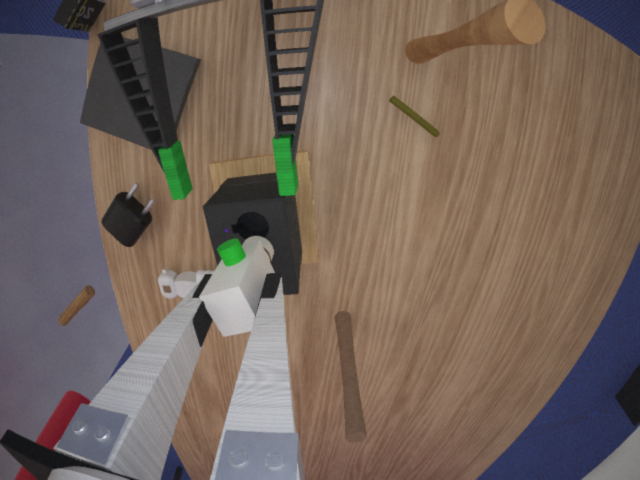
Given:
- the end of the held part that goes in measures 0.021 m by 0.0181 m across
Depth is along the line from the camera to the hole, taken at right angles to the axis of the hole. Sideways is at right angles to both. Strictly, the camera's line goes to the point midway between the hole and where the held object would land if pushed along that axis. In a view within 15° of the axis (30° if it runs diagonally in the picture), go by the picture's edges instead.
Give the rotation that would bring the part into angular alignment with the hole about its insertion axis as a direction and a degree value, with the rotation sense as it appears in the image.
clockwise 14 deg
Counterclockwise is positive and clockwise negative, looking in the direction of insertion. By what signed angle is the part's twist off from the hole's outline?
+14°
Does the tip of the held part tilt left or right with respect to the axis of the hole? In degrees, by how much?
3° right
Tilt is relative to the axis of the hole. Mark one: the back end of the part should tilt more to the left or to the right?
right
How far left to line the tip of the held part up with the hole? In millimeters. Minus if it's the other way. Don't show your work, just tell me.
7.6
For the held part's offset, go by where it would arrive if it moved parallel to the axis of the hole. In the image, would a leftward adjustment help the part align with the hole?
Yes
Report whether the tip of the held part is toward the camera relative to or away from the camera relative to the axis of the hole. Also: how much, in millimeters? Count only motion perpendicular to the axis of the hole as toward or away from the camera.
6.8 mm away
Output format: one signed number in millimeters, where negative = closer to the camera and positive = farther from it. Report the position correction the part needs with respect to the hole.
-6.8
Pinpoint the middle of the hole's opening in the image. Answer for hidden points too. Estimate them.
(252, 227)
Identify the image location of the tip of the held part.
(258, 250)
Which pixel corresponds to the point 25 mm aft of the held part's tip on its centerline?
(247, 272)
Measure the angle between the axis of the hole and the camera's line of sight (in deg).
26
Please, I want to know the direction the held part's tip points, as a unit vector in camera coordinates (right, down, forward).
[0.03, -0.42, 0.91]
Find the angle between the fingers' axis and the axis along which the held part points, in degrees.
2
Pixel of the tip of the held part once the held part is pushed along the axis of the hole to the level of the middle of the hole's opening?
(260, 242)
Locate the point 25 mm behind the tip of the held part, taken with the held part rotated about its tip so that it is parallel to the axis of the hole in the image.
(250, 273)
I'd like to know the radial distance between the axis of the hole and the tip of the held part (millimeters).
10.1
